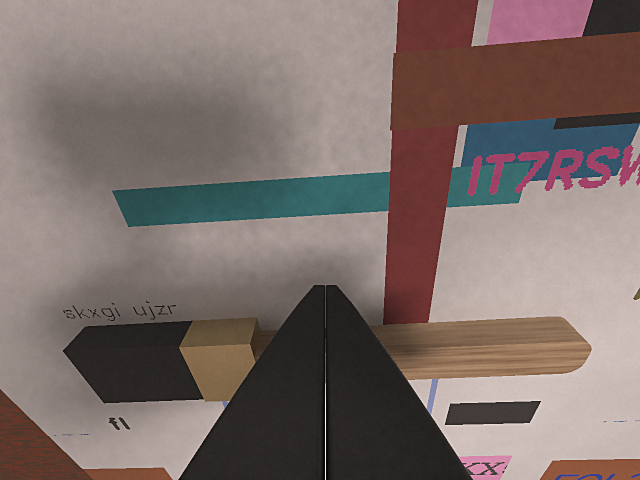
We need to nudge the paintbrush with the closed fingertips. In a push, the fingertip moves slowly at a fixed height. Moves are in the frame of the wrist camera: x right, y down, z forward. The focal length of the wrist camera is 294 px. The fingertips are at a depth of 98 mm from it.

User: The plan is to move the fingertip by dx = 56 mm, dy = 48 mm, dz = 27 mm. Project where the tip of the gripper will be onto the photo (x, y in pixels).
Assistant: [455, 394]

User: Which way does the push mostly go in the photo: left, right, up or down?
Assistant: right

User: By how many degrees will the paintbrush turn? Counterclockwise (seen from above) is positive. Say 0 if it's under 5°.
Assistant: -19

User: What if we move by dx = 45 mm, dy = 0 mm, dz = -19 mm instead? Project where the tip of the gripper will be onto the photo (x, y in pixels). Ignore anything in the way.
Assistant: [492, 306]

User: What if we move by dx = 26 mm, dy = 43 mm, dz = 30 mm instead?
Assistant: [382, 379]
